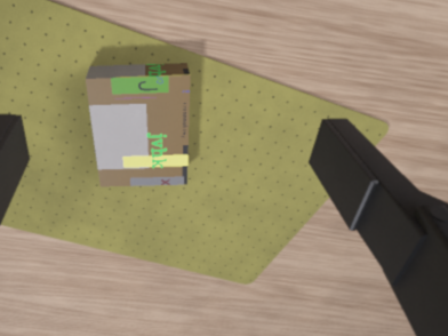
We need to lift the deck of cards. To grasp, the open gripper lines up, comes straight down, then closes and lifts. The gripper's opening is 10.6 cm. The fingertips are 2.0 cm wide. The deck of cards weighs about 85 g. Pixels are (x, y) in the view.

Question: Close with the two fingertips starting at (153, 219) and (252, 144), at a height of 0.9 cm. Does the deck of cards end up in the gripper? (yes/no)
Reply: no
